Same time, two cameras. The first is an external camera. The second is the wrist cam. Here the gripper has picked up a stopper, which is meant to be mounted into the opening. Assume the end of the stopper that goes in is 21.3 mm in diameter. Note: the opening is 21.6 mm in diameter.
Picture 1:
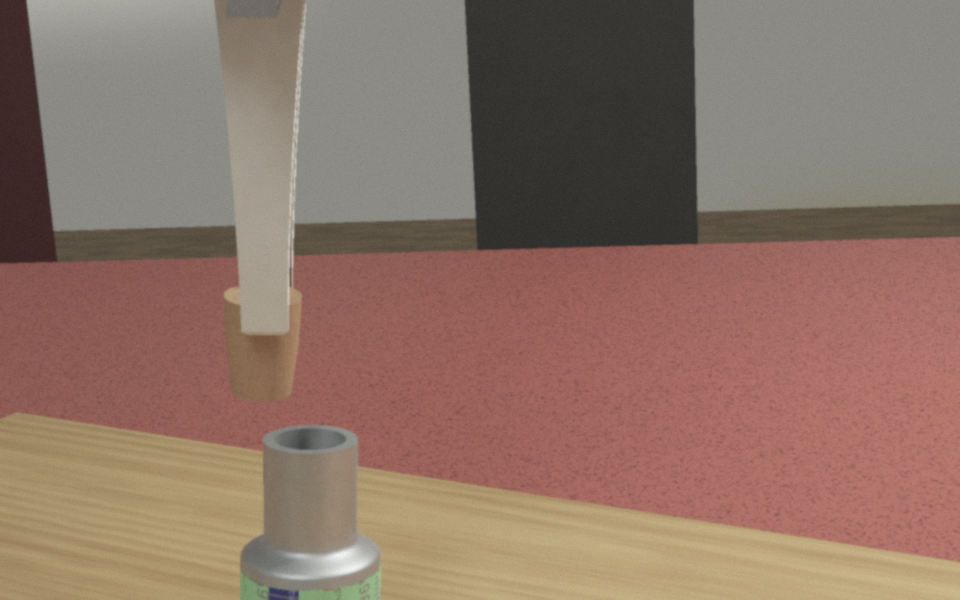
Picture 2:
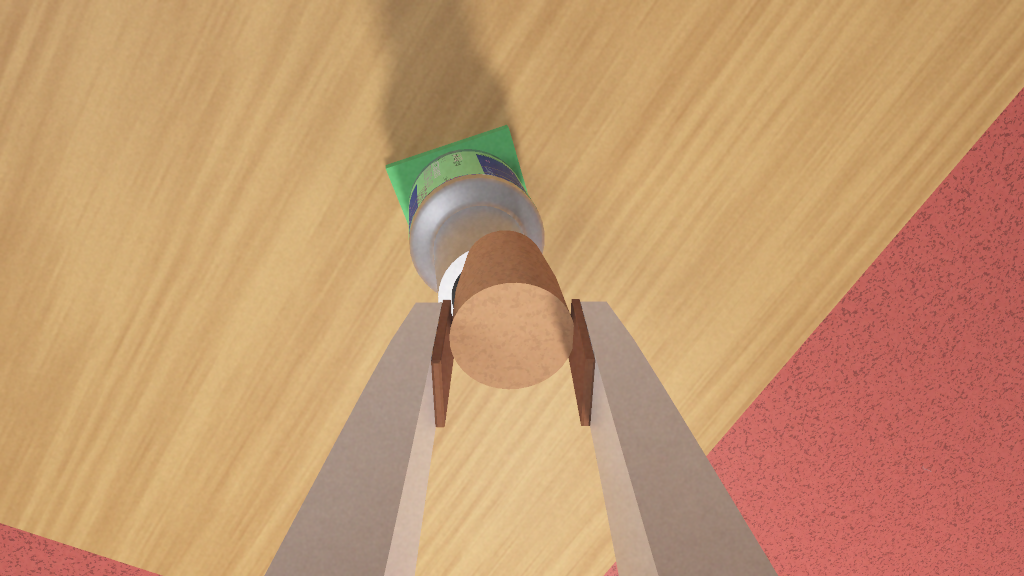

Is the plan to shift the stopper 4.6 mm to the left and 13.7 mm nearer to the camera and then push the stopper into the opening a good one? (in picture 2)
Not yet. That move goes the wrong way. Tilt the stopper's rear end 6° to the right, pivoting on its leading end. Shift the stopper 4.6 mm to the left and 13.7 mm further from the camera. Then guide it straight in.
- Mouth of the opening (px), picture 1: (310, 438)
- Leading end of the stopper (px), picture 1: (261, 390)
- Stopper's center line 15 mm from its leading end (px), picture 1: (262, 343)
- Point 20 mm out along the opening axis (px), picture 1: (310, 374)
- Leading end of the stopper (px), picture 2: (504, 267)
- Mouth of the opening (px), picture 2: (493, 295)
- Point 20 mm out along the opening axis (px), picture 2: (504, 334)
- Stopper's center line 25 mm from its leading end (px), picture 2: (510, 324)
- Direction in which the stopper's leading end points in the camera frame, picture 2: [-0.06, -0.46, 0.88]
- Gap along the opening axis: 14.8 mm
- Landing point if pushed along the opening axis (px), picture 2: (495, 242)
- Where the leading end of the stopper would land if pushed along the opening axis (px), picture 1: (261, 438)

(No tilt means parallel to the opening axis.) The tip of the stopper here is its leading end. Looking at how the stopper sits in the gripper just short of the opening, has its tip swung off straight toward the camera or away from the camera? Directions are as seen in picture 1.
Its tip has swung 6° away from the camera.

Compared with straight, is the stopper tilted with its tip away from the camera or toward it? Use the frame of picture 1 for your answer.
It's tilted with its tip away from the camera.
